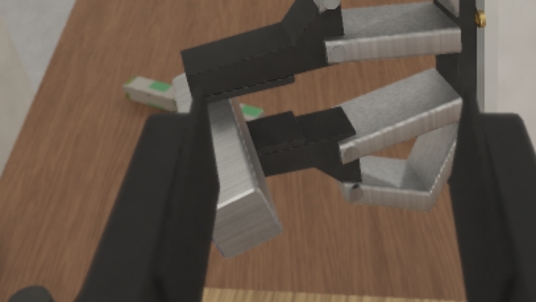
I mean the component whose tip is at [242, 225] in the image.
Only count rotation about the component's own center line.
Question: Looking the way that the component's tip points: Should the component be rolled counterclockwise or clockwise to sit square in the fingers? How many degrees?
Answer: 13.9° counterclockwise

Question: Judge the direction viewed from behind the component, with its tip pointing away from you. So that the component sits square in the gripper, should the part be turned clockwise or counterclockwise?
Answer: Counterclockwise

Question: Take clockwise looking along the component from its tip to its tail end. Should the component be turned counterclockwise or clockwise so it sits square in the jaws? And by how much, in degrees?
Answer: 13.9° clockwise

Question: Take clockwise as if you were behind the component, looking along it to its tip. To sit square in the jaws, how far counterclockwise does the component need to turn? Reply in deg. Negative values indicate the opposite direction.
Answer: 13.9
